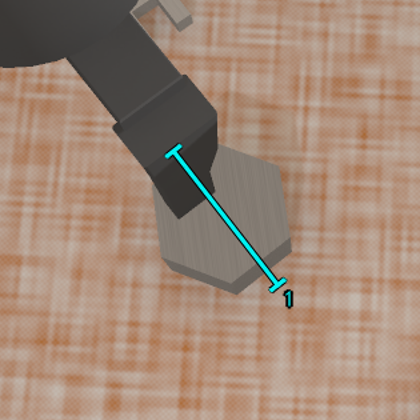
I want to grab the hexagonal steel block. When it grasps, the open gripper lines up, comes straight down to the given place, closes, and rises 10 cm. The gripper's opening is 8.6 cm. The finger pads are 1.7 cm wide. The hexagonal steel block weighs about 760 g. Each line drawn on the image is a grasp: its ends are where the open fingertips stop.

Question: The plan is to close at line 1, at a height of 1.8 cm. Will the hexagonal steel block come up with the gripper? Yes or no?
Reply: Yes
